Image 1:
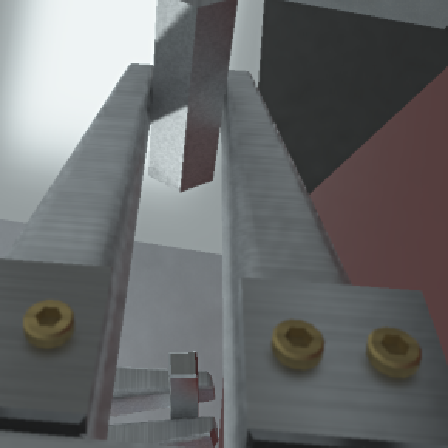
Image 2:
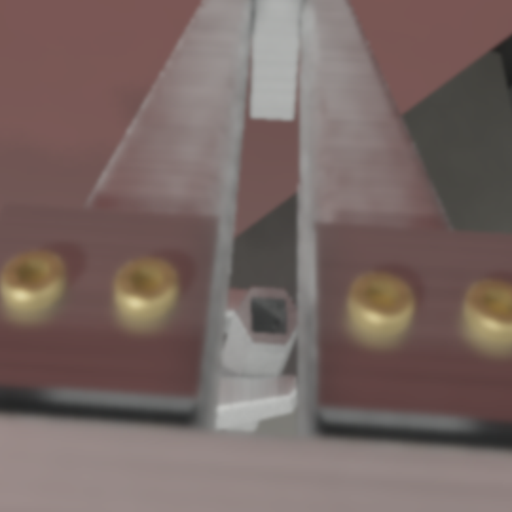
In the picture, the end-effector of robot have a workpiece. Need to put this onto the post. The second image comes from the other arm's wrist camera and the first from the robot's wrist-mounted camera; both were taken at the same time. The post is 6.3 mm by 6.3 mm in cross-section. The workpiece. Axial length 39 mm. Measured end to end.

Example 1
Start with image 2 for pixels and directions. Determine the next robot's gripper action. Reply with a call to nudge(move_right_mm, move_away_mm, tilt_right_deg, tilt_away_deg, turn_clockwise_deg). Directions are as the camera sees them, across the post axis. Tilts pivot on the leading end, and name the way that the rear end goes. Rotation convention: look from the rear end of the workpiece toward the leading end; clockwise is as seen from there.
nudge(-1.3, -0.5, 8, -4, -4)
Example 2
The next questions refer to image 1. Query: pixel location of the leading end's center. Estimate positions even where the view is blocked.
(181, 164)
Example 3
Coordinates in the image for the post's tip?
(183, 363)
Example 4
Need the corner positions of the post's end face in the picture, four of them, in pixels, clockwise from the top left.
(170, 352), (194, 352), (196, 374), (171, 374)
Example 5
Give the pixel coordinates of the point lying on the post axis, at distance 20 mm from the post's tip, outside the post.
(181, 303)
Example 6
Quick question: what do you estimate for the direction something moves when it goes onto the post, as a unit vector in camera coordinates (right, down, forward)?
[0.03, 0.83, 0.55]
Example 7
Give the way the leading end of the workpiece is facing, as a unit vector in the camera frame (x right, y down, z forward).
[-0.04, 0.75, 0.66]
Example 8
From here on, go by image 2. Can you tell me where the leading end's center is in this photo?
(268, 315)
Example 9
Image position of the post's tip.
(272, 104)
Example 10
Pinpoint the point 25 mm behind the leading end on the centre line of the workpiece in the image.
(248, 373)
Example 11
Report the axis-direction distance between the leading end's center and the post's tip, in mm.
56.0 mm
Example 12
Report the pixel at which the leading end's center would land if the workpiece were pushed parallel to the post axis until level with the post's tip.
(281, 103)
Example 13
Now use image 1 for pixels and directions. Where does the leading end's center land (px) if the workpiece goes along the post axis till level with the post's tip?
(185, 358)
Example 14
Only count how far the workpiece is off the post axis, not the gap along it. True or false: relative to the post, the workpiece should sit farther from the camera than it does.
False
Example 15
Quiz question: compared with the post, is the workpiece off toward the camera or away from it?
Away from it
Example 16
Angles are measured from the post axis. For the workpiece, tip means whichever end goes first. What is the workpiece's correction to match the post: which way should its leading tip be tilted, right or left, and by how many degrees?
Right, 4 degrees
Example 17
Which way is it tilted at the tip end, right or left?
left
